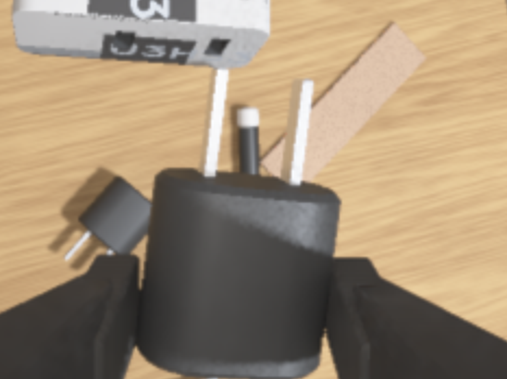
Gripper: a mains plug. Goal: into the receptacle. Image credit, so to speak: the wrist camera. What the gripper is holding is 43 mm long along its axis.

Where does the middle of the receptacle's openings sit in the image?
[170, 43]
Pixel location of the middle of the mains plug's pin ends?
[261, 73]
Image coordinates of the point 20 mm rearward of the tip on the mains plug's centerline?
[244, 207]
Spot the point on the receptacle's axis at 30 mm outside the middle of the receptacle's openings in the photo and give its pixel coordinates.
[164, 267]
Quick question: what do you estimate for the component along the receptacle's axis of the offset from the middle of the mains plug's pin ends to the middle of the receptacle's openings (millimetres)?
1
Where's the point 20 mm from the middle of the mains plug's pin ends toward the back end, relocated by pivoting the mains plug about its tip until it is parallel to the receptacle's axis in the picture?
[261, 208]
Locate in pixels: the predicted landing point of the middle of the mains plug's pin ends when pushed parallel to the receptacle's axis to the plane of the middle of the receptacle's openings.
[261, 64]
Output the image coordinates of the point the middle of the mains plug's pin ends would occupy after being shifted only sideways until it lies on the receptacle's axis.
[170, 53]
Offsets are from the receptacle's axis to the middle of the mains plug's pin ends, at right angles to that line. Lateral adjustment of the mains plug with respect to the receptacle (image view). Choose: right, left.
Left
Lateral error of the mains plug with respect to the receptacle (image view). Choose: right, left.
Right
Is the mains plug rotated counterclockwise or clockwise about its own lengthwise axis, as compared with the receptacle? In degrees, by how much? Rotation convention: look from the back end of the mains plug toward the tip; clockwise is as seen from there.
0.4° counterclockwise
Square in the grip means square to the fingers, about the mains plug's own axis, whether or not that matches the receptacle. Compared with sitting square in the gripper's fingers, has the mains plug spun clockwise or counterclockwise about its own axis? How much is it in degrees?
10.6° clockwise
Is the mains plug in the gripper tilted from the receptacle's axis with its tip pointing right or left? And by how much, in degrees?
6.2° right
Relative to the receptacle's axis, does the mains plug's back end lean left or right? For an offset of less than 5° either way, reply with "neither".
Left
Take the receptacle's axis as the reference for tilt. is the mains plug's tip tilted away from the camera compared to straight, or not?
no
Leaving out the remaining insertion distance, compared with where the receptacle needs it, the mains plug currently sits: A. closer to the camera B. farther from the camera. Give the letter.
B
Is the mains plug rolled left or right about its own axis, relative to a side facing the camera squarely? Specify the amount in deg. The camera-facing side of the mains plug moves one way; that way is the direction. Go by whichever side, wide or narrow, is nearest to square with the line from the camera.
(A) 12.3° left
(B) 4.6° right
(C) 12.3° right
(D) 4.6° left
C
